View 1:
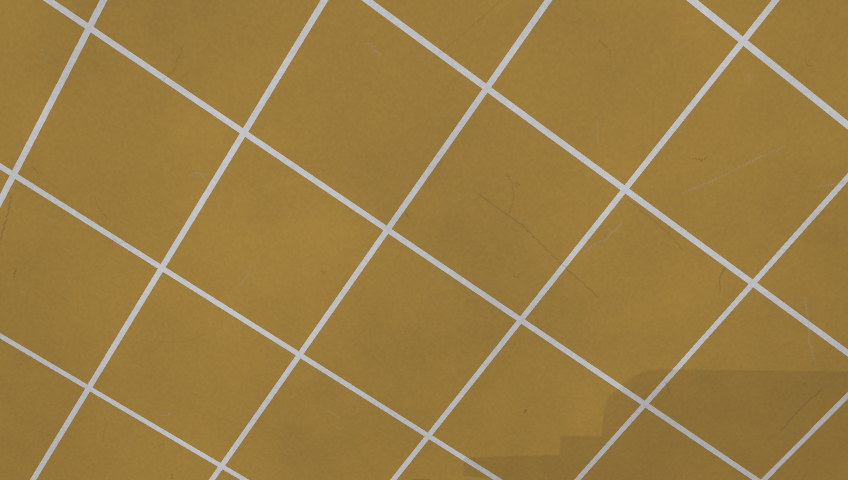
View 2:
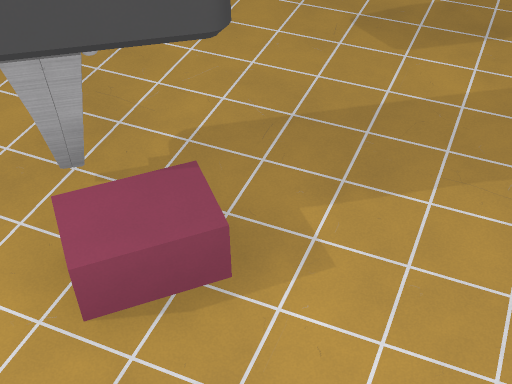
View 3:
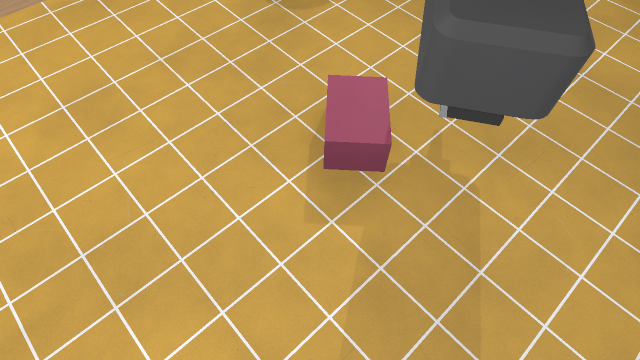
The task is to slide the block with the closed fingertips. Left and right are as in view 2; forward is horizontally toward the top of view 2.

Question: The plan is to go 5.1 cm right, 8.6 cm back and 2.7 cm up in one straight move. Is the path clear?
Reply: No.
